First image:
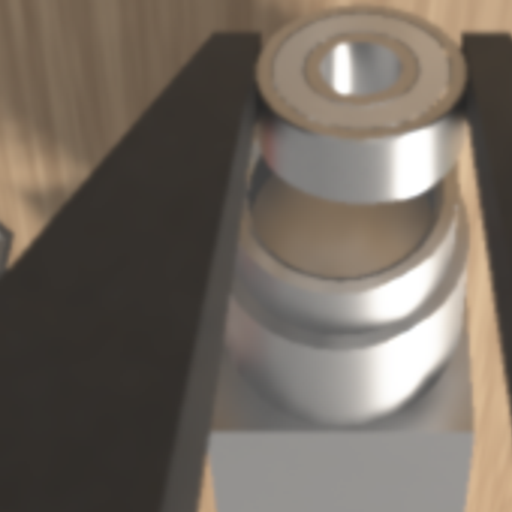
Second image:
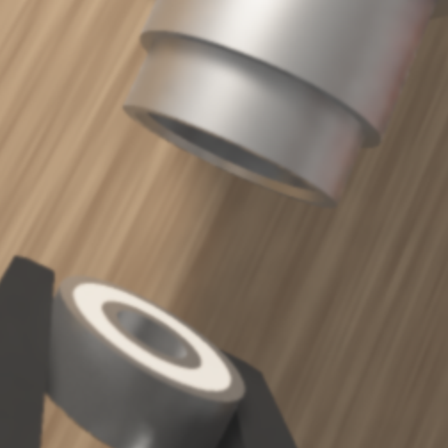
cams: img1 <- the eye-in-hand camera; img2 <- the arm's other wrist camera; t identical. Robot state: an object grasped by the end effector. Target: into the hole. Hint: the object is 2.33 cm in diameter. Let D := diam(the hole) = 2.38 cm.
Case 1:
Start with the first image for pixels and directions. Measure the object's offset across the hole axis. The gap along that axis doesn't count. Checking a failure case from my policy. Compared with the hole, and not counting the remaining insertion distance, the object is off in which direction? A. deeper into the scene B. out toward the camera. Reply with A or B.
B

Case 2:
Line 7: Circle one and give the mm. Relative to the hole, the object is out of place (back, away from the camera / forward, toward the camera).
Forward, toward the camera, 7.5 mm
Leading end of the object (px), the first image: [361, 127]
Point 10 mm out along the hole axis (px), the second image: [194, 230]
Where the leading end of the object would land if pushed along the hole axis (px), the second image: [231, 150]
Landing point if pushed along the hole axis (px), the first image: [360, 239]
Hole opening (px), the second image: [226, 157]
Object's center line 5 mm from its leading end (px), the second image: [130, 373]

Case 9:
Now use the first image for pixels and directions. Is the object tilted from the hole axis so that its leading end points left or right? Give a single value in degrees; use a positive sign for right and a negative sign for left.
0

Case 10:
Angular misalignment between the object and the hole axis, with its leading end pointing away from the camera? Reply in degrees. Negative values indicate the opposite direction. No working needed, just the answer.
-13

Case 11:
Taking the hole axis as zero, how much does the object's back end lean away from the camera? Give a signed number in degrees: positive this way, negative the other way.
13
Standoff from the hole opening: 22.6 mm

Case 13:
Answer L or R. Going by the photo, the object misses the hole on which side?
R

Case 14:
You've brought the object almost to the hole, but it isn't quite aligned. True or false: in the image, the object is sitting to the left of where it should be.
False
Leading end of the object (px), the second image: [151, 333]
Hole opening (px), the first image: [341, 186]
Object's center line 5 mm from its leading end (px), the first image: [361, 92]

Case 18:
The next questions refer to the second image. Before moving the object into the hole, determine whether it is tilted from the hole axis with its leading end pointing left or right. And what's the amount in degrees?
Right, 4°

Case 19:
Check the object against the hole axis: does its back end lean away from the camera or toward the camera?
Away

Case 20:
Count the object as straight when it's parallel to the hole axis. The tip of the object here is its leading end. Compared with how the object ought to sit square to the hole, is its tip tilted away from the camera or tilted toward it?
Toward it
